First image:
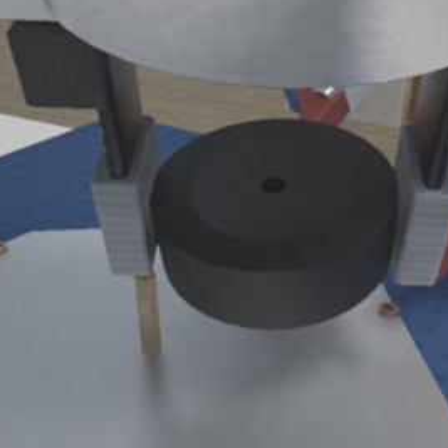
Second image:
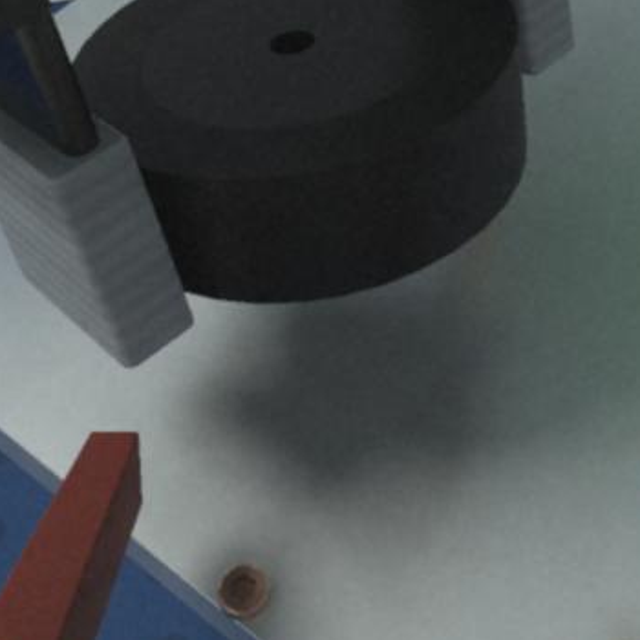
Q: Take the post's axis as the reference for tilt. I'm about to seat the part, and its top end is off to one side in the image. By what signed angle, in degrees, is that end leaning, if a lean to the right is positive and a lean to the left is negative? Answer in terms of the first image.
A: -6°
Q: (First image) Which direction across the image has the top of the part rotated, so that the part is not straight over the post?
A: Left
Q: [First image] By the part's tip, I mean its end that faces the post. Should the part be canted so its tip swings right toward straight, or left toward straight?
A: Left
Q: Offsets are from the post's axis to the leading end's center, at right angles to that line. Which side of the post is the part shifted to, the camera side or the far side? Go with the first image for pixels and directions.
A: The camera side, 4.5 mm.
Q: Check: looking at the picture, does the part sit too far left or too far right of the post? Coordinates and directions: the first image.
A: Too far right
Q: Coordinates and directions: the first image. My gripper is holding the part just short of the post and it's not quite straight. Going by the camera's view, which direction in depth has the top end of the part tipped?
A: Toward the camera
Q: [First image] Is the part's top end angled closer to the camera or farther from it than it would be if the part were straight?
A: It's angled closer to the camera.
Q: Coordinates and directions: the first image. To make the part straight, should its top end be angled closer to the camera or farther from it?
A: It should be angled farther from the camera.
